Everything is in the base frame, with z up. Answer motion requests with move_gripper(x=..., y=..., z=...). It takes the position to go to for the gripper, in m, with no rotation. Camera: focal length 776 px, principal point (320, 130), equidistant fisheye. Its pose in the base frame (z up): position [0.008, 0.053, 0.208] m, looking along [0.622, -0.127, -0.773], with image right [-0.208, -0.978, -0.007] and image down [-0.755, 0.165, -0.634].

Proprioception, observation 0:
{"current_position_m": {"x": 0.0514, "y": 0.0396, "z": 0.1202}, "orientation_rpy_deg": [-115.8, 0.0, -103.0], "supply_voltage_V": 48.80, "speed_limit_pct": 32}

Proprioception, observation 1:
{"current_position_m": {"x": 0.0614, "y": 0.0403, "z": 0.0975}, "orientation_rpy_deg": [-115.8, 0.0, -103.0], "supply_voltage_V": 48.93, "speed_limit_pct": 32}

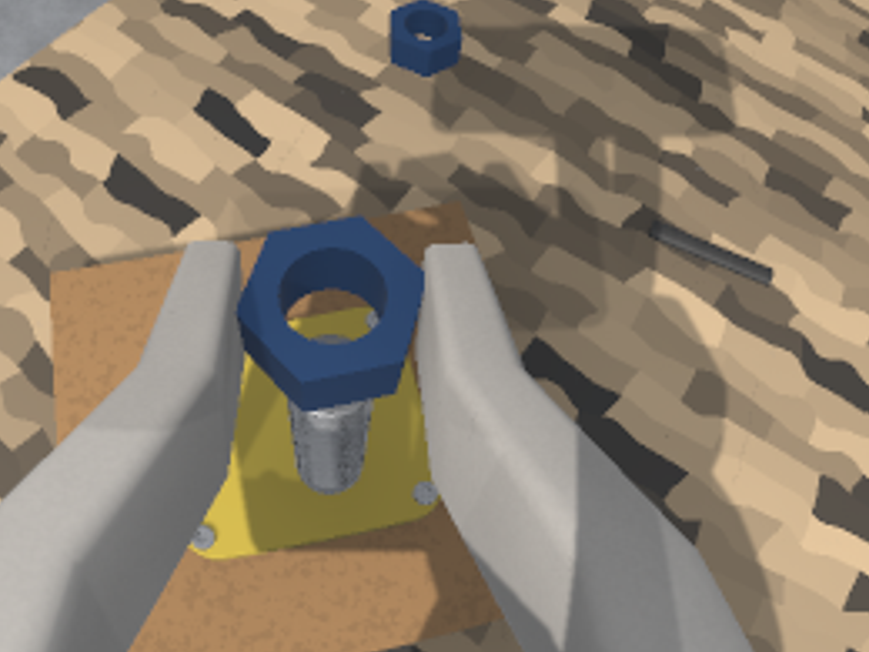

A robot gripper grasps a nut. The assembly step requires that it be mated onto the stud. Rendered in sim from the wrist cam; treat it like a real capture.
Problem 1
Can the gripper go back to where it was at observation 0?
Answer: move_gripper(x=0.0514, y=0.0396, z=0.1202)
